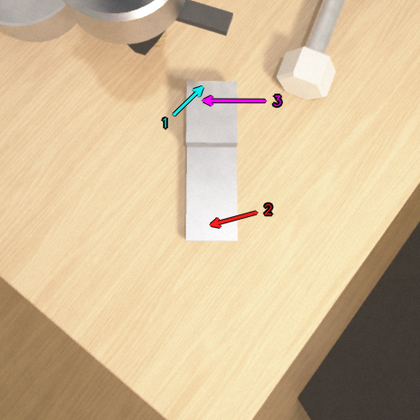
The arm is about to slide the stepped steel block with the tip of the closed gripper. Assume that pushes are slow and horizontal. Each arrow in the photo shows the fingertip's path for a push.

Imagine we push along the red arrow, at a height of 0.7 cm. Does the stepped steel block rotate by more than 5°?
Yes.
